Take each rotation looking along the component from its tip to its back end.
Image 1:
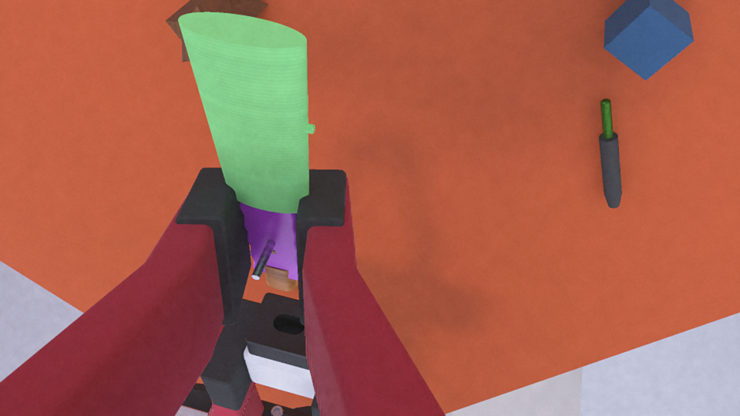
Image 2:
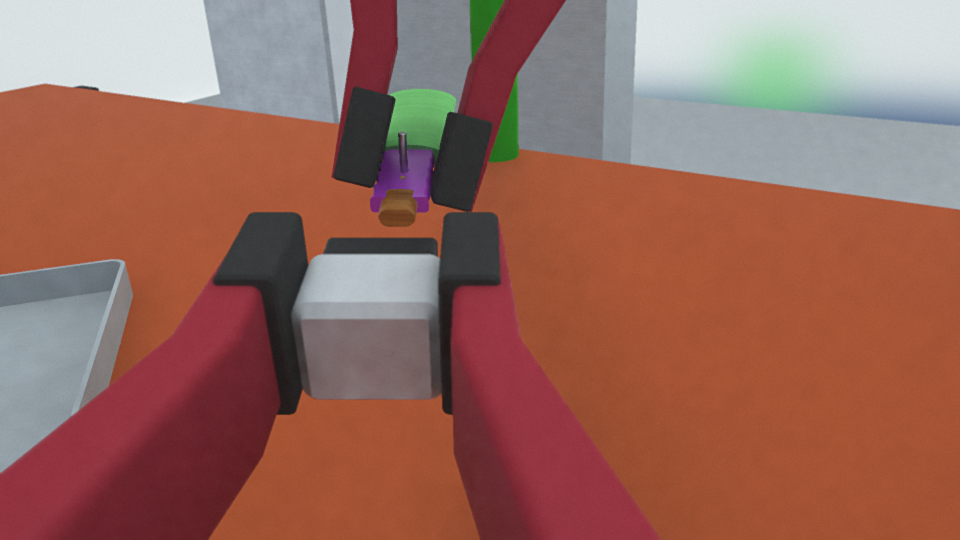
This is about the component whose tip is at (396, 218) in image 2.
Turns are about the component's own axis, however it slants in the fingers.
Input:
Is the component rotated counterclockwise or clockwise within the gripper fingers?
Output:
counterclockwise
